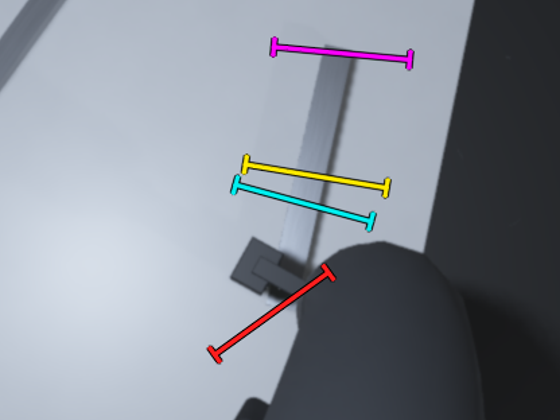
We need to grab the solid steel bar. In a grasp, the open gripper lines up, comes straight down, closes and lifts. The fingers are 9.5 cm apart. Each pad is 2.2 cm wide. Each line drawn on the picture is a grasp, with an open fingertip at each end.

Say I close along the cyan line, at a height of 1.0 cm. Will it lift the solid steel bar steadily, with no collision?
Yes.
